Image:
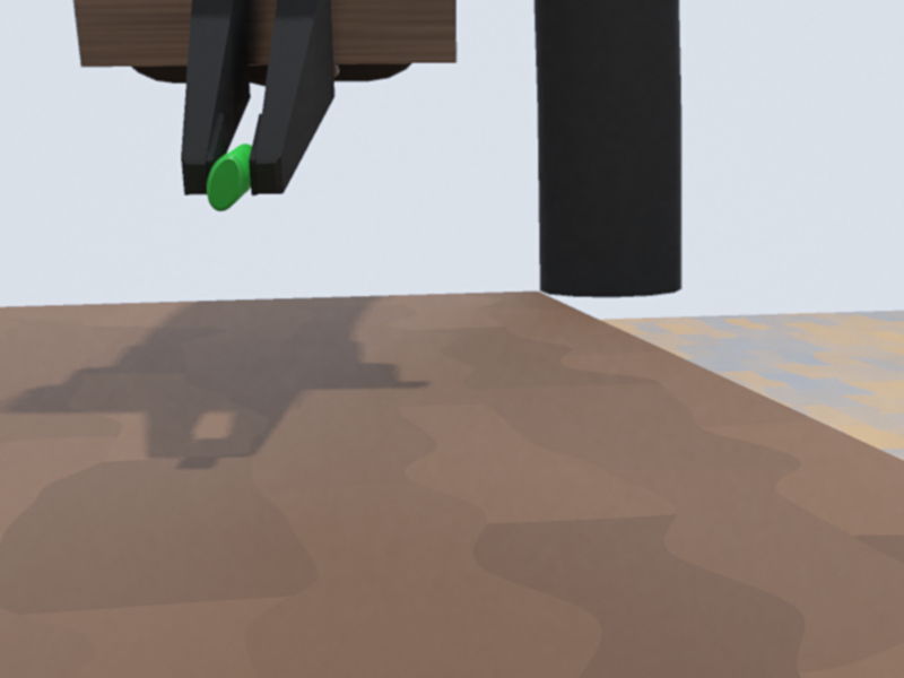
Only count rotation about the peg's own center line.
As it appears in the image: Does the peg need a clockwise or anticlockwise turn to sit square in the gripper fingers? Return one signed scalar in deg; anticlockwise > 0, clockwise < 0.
16
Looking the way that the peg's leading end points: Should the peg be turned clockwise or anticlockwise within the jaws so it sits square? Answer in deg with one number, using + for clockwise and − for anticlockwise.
16
